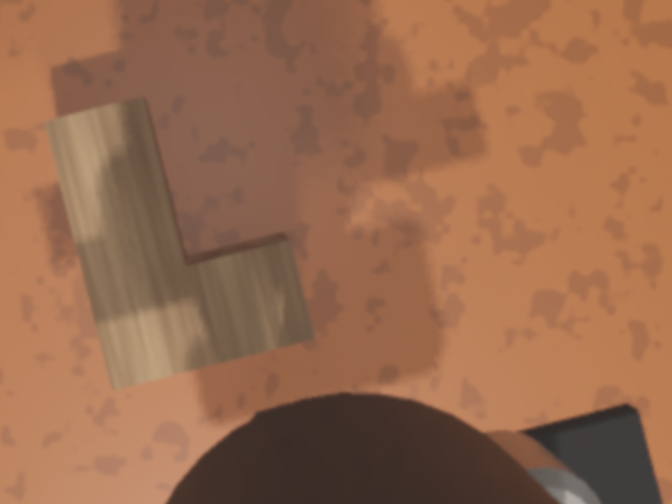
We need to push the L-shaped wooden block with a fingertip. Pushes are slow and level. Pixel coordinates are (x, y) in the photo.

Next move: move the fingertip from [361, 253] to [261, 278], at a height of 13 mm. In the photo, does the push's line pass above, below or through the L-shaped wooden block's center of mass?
Below it

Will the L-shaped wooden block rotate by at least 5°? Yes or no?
Yes
